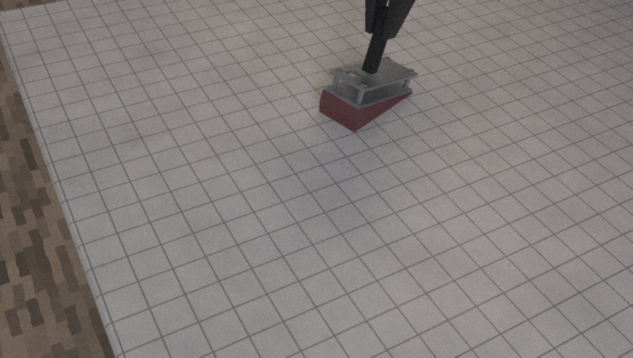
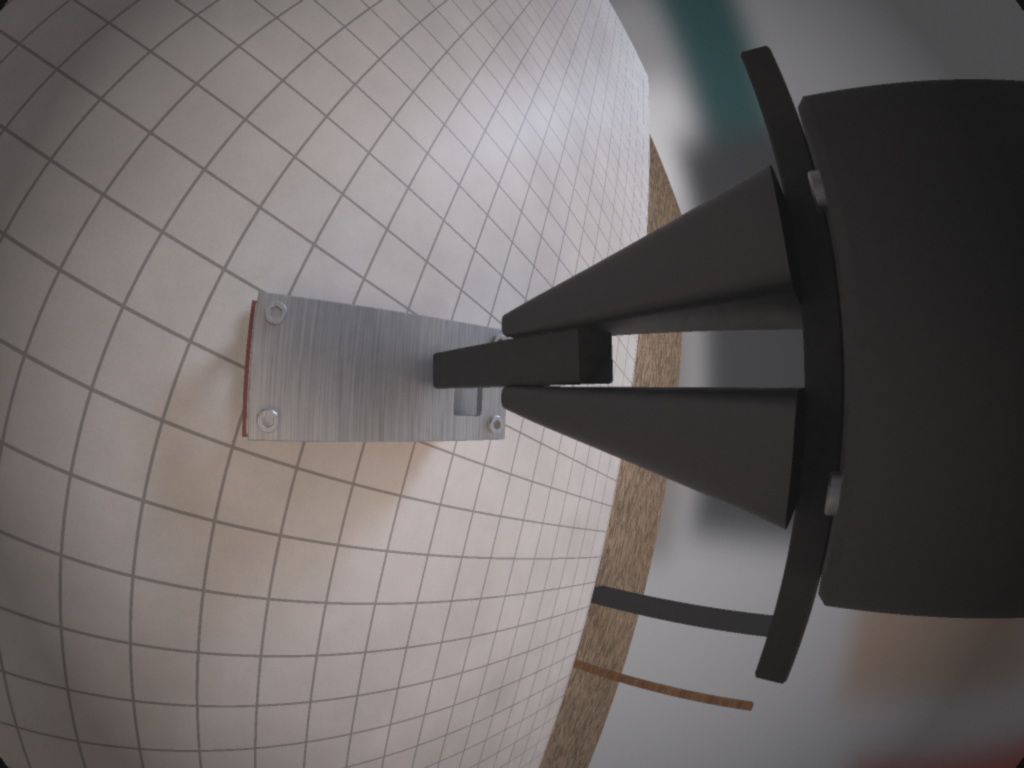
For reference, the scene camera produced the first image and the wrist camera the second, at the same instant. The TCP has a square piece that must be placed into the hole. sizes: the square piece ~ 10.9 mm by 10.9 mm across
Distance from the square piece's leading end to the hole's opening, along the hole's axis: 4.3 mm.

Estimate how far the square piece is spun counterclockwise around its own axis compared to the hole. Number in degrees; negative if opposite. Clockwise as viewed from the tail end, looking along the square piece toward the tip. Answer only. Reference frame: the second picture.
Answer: 3

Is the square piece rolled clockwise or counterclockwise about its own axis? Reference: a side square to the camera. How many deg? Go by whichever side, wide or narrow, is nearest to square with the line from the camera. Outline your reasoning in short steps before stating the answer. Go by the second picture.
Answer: Across its tip, its midline runs from (448, 353) to (448, 388)
Square to the camera, that would run from (446, 353) to (450, 388)
So it's rolled about 7° clockwise
So: 7° clockwise

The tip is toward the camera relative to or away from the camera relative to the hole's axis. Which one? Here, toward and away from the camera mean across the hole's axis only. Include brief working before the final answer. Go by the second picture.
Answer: The second picture: tip at (448, 371), hole at (468, 399)
The first picture: tip at (369, 71), hole at (353, 73)
Let g be the gap along the axis, d the offset away from the second picture's camera, and s the offset downward in the second picture
s ≈ -9.0 mm
In the second picture it looks -6.6 mm out along the axis: 0.55 g + 0.84 d + 0.05 s = -6.6
In the first picture it looks 5.7 mm out along the axis: 0.93 g - 0.31 d + 0.17 s = 5.7
Solving: g = 4.4 mm, d = -10.2 mm
So: toward

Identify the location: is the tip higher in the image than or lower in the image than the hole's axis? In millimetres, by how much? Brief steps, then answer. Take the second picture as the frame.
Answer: Tip at (448, 371), hole at (468, 399)
Gap along the axis ≈ 4.3 mm
Pushed straight in, it lands at (441, 371)
Its miss has a component of 27.7 px up in the image
Scale that way ≈ 3.09 px/mm
Offset = 27.7 / 3.09 = 9.0 mm
So: 9.0 mm higher
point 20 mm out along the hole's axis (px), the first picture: (359, 52)
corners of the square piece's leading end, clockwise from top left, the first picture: (360, 69), (367, 67), (377, 72), (370, 74)
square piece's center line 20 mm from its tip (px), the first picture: (375, 50)
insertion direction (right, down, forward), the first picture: [-0.22, 0.83, 0.52]
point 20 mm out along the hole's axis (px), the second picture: (505, 401)
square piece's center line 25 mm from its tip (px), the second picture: (497, 365)
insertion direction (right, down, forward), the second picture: [-0.63, 0.00, 0.77]
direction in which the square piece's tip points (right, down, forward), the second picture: [-0.64, 0.03, 0.77]
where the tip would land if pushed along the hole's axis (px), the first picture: (367, 75)

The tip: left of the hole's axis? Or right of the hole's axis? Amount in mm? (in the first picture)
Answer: 12.7 mm right

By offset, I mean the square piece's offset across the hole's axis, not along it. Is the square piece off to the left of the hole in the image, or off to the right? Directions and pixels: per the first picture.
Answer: It's off to the right.

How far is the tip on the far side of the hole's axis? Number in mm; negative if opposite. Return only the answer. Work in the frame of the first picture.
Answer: 4.7
